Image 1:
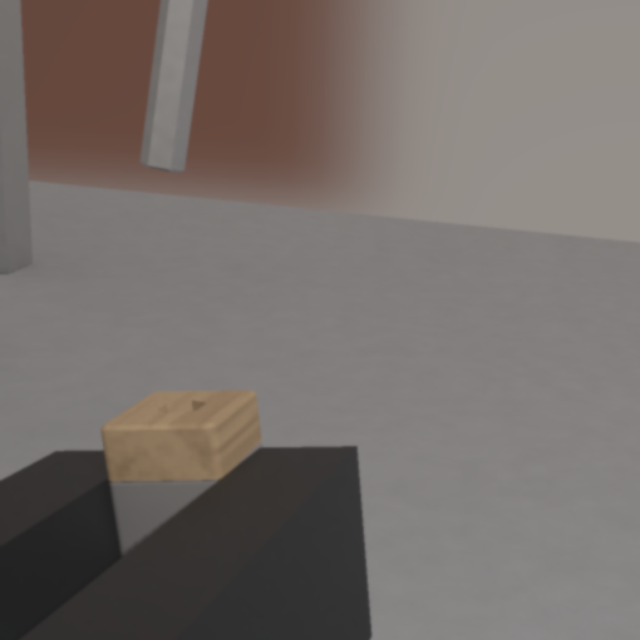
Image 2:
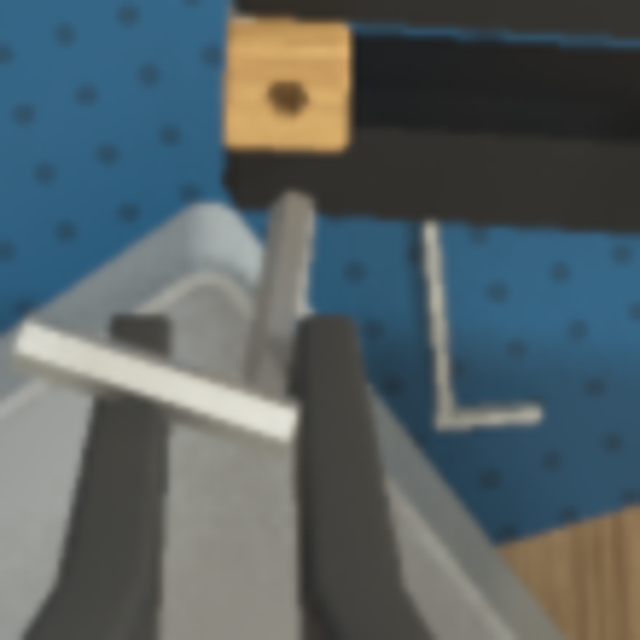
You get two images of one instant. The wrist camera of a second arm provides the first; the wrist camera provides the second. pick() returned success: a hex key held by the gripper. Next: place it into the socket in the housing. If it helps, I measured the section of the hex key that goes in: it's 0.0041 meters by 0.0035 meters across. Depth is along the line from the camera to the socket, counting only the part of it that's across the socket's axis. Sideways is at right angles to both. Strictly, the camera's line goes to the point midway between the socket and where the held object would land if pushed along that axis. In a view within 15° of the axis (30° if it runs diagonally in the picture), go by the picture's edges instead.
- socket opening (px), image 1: (181,406)
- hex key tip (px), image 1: (162,168)
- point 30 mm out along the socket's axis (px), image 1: (141,117)
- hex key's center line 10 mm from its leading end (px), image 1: (175,66)
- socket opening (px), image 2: (285,99)
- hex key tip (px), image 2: (293,211)
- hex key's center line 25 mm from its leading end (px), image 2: (280,300)
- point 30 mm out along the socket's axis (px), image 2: (286,256)
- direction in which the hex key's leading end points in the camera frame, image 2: [0.06, -0.10, 0.99]
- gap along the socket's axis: 25 mm
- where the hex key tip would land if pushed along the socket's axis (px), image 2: (292,85)
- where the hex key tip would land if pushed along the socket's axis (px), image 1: (194,408)

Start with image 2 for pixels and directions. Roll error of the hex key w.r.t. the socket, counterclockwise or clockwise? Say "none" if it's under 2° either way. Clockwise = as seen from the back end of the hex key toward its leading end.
clockwise

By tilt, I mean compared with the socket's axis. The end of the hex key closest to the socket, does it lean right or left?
It leans right.

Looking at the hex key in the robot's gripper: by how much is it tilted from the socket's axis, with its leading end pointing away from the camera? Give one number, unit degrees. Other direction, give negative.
14

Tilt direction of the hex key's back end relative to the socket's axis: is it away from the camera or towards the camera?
towards

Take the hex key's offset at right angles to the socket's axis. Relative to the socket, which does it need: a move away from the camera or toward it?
away

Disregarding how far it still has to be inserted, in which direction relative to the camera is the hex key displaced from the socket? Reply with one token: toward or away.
toward
